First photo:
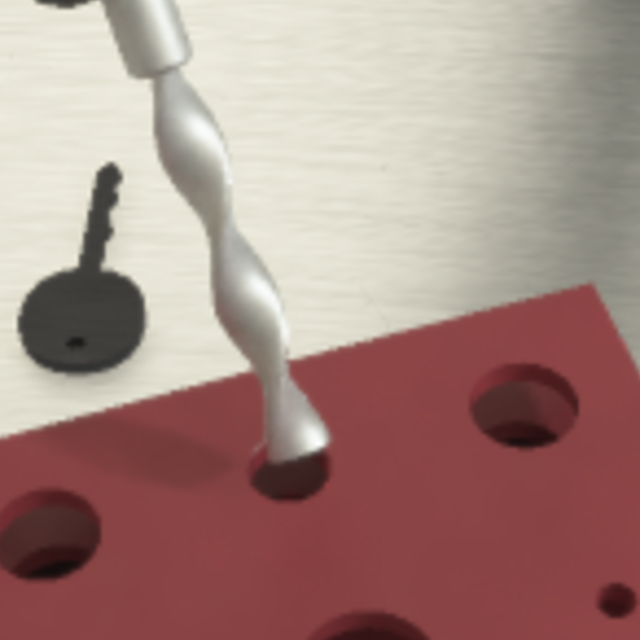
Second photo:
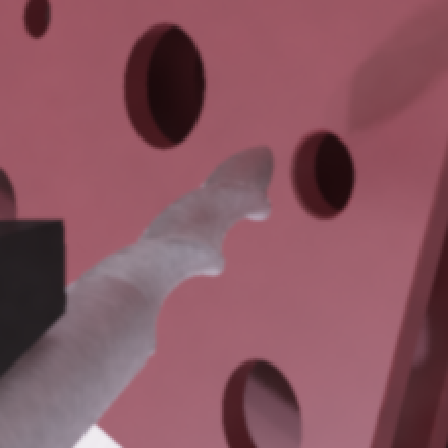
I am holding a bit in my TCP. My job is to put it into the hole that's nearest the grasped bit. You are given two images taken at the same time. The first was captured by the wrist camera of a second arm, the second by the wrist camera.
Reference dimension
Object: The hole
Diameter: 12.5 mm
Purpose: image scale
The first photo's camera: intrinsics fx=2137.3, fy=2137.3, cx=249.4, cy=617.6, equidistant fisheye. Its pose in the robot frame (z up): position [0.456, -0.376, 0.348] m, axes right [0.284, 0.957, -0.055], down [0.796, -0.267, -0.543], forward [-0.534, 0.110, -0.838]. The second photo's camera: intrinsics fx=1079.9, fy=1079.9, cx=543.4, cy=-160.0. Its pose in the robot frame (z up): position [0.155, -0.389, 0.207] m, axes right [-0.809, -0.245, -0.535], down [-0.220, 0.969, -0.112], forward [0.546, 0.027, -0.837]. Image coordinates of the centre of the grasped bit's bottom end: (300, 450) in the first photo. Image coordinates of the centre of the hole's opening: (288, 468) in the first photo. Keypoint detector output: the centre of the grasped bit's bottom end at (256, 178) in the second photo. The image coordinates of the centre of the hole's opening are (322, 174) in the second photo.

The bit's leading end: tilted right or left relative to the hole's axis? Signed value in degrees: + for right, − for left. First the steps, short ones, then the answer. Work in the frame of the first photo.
Leading end at (300, 450)
50 mm back along its center line: (190, 144)
If it were straight, that would be at (286, 222)
The difference has a component of 93.7 px left
At about 7.24 px/mm, that's 93.7 / 7.24 = 12.9 mm
Its rear end leans asin(12.9 / 50) = 15° that way, so its leading end points right
Answer: 15
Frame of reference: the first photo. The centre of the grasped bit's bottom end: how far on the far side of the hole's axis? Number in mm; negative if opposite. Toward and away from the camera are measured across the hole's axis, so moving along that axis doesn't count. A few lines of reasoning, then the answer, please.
The first photo: leading end at (300, 450), hole at (288, 468)
The second photo: leading end at (256, 178), hole at (322, 174)
Let g be the gap along the axis, d the offset away from the first photo's camera, and s the offset to the right in the first photo
s ≈ 1.9 mm
In the first photo it looks 2.5 mm out along the axis: 0.6 g + 0.8 d = 2.5
In the second photo it looks 9.4 mm out along the axis: 0.7 g - 0.51 d + 0.5 s = 9.4
Solving: g = 9.3 mm, d = -3.8 mm
Answer: -3.8
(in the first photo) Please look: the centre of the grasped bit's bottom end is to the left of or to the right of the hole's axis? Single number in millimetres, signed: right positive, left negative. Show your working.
Leading end at (300, 450), hole at (288, 468)
Gap along the axis ≈ 9.3 mm
Pushed straight in, it lands at (302, 486)
Its miss has a component of 12.4 px right
Scale that way ≈ 6.44 px/mm
Offset = 12.4 / 6.44 = 1.9 mm
Answer: 1.9
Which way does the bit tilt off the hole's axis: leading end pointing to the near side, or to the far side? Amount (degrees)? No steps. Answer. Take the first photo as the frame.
32° to the near side
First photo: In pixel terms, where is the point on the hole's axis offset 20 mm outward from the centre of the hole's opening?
(283, 387)
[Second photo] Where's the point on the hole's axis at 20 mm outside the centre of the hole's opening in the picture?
(218, 195)
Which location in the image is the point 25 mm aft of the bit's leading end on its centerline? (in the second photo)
(210, 222)
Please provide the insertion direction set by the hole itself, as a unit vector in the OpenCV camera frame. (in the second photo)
[0.54, 0.11, 0.84]
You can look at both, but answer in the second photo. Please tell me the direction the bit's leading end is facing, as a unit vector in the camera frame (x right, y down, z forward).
[-0.04, 0.09, 0.99]
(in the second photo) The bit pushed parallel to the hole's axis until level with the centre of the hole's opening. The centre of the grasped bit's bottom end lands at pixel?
(301, 169)
